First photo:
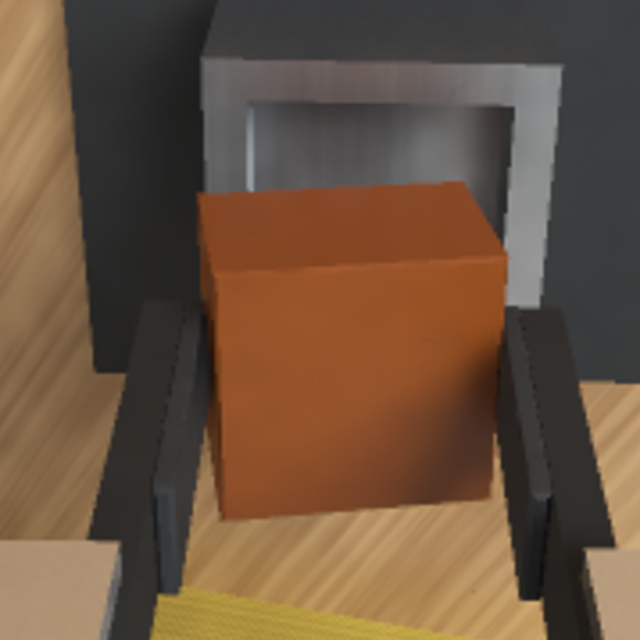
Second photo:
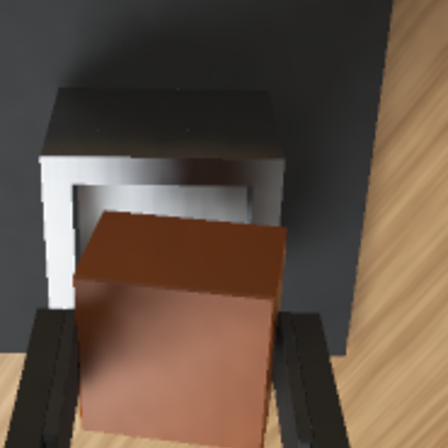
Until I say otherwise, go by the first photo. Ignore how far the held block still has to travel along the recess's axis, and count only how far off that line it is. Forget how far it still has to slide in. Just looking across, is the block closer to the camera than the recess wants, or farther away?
farther away

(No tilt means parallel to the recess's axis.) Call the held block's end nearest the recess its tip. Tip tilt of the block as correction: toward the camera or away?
As correction, the tip should be tilted 2.1° toward the camera.

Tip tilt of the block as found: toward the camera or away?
As found, the tip is tilted 2.1° away from the camera.

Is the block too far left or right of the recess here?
left

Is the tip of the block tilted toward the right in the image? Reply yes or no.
no

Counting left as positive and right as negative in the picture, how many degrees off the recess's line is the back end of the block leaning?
-9.9°

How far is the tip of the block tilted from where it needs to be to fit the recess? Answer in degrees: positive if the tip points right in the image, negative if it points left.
-9.9°
